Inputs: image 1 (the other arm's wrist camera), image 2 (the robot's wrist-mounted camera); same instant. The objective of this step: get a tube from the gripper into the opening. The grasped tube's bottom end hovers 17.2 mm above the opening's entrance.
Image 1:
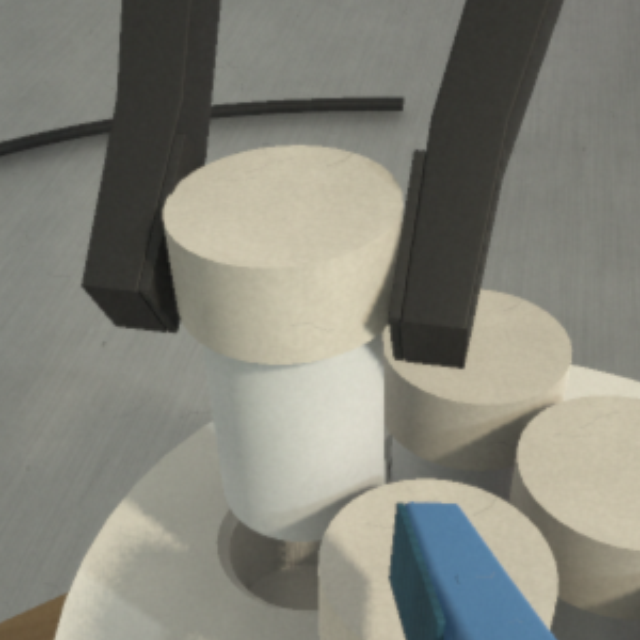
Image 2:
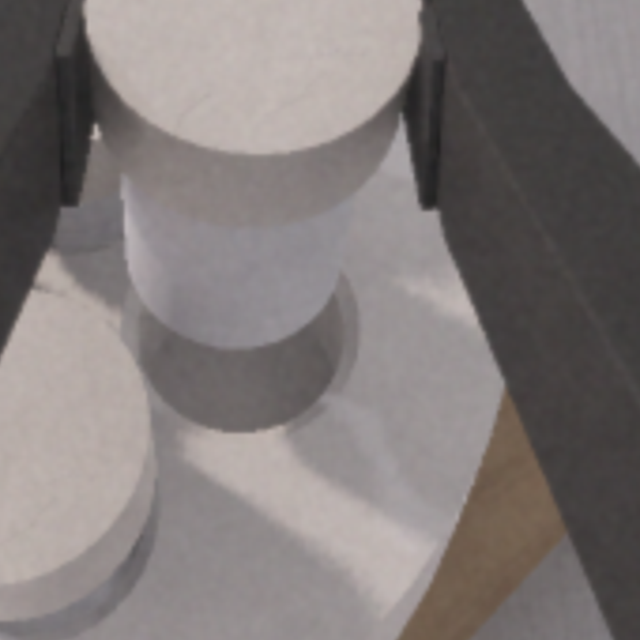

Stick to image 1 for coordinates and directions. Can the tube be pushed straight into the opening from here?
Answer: No. Tilt the tube's upper end 2.2 degrees right, pivoting on its tip. Move the tube 2.8 mm to the far side. Then guide it straight in.
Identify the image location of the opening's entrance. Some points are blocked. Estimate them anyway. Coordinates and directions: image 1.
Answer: [304, 539]
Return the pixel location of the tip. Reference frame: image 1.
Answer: [303, 483]
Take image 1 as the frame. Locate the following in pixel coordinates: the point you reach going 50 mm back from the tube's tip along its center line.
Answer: [283, 221]
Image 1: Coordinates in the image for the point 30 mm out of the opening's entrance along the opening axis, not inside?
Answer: [301, 414]
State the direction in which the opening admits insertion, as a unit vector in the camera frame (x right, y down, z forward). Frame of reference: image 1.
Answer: [0.06, 0.78, 0.62]
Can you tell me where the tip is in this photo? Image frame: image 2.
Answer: [234, 248]
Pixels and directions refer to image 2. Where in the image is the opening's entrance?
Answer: [240, 325]
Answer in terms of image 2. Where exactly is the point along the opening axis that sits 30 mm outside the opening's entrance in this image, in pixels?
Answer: [240, 222]
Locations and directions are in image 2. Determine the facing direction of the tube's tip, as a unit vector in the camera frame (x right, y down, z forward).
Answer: [-0.05, 0.58, 0.82]
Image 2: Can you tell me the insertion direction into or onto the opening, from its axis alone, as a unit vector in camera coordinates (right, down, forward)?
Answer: [-0.01, 0.58, 0.82]
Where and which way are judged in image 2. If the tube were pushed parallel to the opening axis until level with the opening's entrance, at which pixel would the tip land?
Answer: [235, 305]
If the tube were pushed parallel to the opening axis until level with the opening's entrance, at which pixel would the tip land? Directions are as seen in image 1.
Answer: [305, 552]
